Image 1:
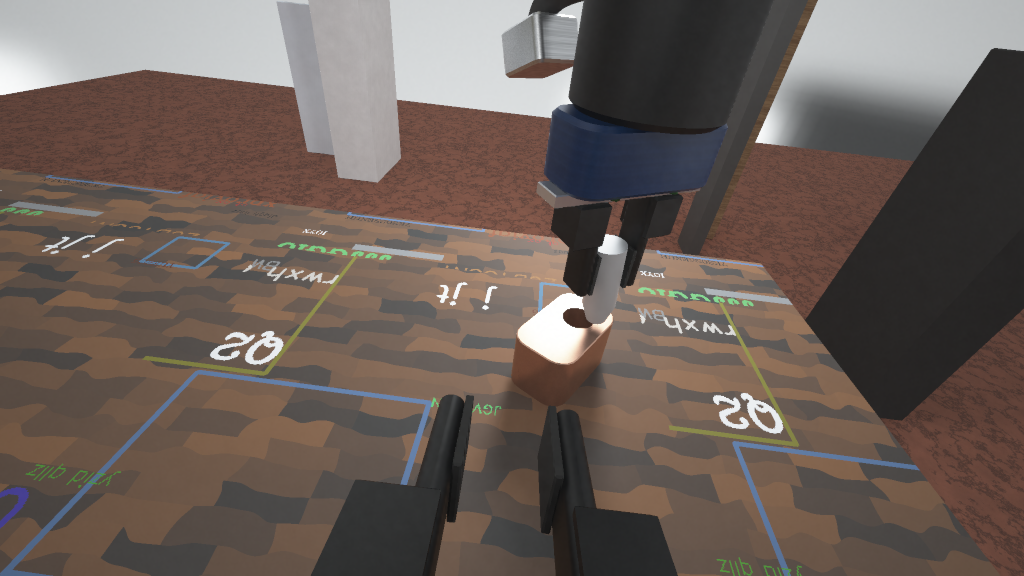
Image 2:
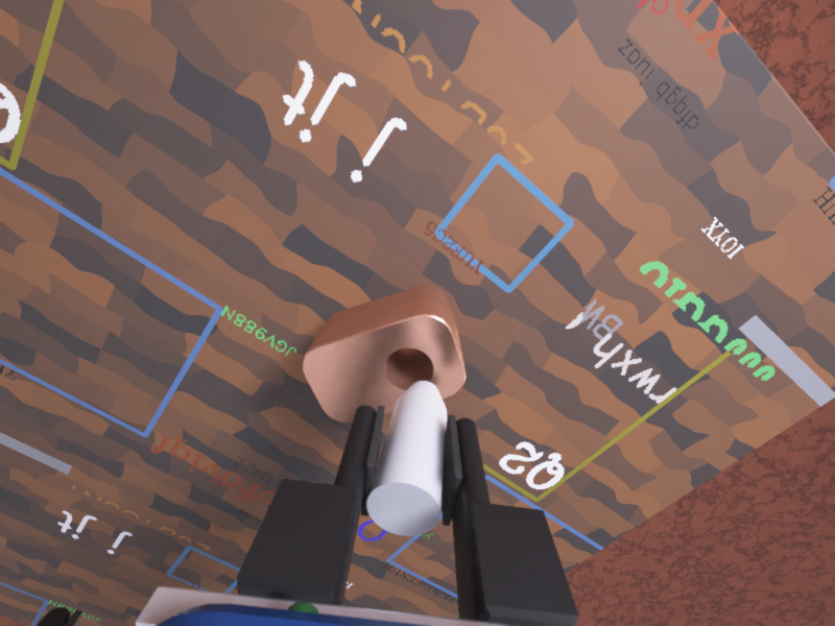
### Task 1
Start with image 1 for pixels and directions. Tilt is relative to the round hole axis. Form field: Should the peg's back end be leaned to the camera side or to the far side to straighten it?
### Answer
The back end should be leaned 3.8° to the far side.
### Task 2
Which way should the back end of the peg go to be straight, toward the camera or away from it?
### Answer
Away from the camera, by 3.8°.
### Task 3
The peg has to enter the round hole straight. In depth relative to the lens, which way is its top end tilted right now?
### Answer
Toward the lens
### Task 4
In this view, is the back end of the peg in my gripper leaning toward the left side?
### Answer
Yes
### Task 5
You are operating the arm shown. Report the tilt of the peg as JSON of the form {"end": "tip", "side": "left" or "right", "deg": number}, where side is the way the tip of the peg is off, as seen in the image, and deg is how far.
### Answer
{"end": "tip", "side": "right", "deg": 4.0}
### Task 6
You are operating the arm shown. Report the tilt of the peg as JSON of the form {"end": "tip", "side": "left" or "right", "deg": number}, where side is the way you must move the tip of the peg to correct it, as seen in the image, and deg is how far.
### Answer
{"end": "tip", "side": "left", "deg": 4.0}
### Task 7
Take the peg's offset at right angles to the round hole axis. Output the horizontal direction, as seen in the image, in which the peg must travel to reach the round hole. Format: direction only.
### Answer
left
